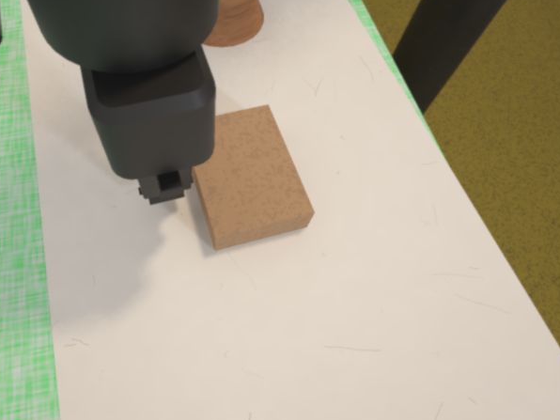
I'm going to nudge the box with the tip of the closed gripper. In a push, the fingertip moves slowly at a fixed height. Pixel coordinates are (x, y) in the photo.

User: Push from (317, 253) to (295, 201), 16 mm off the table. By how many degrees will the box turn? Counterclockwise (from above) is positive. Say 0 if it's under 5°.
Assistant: 8

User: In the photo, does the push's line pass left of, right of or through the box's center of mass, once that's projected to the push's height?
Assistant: Right of it

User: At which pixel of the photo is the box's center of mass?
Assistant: (242, 174)

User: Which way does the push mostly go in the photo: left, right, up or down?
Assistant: up
